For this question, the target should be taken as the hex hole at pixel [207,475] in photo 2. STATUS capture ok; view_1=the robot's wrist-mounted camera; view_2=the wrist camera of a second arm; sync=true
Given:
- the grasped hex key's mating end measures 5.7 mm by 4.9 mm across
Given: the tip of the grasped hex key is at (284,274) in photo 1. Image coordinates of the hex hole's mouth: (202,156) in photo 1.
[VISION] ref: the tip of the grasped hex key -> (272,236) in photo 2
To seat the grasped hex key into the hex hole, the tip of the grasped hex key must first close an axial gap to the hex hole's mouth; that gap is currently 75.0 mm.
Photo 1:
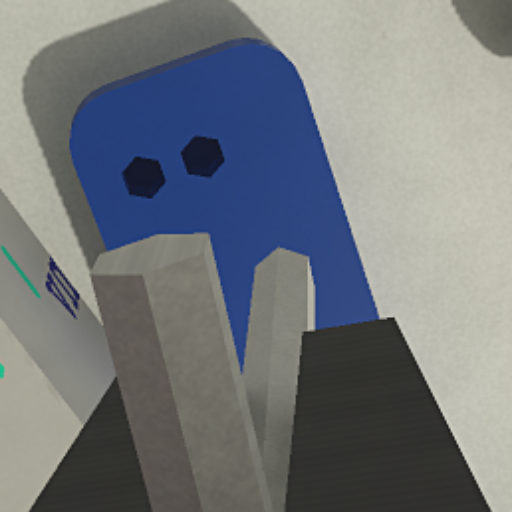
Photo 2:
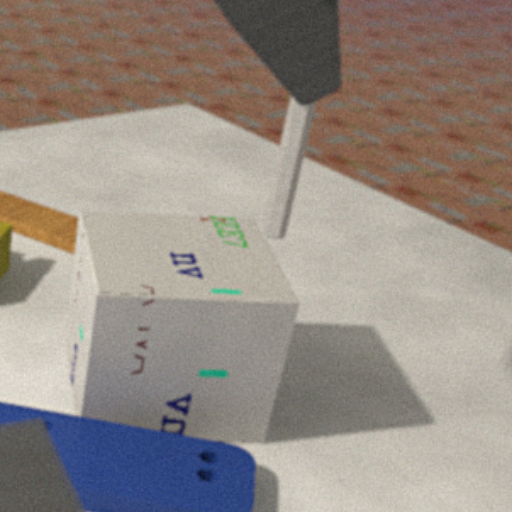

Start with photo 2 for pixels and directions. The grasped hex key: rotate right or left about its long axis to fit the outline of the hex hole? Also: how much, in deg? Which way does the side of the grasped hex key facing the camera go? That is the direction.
7 degrees right

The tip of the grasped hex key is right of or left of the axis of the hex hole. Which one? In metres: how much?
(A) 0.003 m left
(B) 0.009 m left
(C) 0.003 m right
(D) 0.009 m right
C

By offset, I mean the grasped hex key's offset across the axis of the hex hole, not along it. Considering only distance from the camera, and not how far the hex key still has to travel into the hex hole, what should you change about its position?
Move it farther from the camera

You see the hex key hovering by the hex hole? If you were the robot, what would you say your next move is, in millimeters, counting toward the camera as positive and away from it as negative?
-4 mm

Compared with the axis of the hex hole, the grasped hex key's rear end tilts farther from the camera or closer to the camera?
farther

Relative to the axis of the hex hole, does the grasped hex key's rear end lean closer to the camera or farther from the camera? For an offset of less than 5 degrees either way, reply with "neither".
farther

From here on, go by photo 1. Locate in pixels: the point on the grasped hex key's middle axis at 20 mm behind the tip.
(280,354)

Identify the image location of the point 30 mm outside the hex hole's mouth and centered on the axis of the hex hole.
(218,203)

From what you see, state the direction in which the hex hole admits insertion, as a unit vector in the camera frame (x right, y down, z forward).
[-0.10, -0.31, 0.95]

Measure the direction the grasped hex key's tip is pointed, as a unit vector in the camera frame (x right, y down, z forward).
[0.03, -0.35, 0.94]

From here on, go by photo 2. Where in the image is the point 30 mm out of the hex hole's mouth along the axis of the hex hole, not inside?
(227,385)

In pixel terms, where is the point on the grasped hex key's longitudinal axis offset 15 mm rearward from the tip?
(287,172)

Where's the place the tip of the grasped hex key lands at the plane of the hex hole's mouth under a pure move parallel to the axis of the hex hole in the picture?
(214,484)

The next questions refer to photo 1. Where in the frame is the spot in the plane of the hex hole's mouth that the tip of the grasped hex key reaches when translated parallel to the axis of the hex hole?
(222,132)

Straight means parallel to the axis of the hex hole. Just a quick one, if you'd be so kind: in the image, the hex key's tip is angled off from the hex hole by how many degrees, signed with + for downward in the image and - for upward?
-2°
